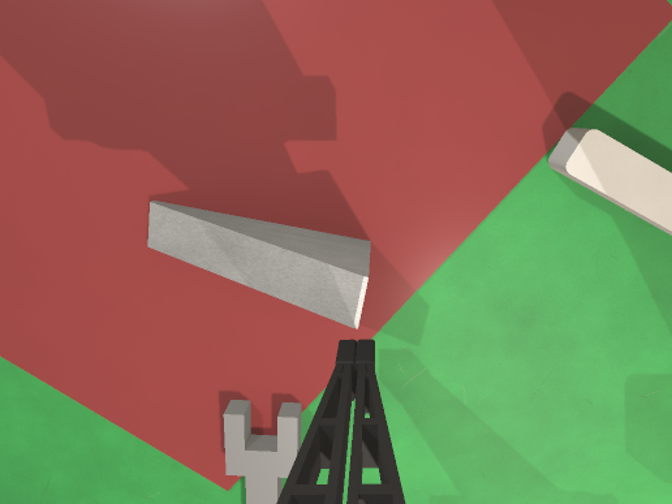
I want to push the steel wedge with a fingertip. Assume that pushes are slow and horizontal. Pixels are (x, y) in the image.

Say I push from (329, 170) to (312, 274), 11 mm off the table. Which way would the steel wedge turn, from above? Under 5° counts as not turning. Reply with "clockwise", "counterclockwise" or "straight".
clockwise
